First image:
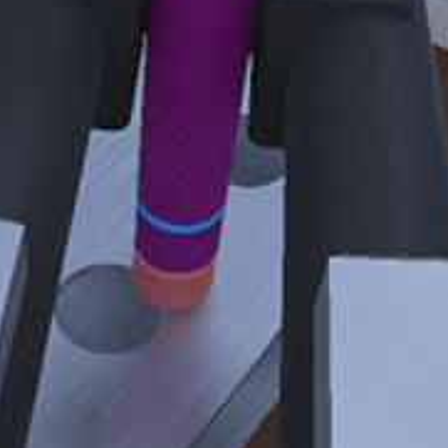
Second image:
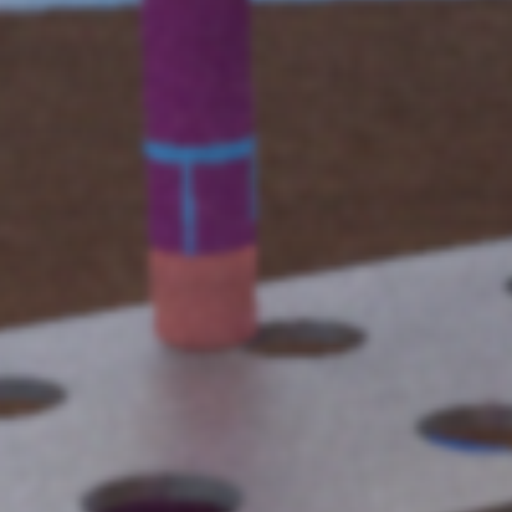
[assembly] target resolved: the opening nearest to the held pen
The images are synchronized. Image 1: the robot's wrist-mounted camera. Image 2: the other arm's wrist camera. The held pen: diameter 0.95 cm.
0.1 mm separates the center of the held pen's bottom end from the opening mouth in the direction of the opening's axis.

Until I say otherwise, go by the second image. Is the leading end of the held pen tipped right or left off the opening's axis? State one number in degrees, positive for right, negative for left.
0
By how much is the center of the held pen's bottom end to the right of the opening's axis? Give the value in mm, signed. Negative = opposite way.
-8
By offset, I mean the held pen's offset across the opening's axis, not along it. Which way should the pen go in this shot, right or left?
It should go right.
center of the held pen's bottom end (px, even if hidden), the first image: [172, 280]
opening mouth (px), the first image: [108, 307]
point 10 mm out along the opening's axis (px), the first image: [109, 263]
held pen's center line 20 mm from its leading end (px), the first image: [183, 183]
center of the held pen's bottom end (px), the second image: [205, 340]
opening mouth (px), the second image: [298, 338]
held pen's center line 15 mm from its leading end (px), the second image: [200, 178]
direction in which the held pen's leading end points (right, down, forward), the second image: [0.04, 0.94, 0.33]
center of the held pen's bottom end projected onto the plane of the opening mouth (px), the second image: [205, 342]
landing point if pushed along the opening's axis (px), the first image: [172, 281]
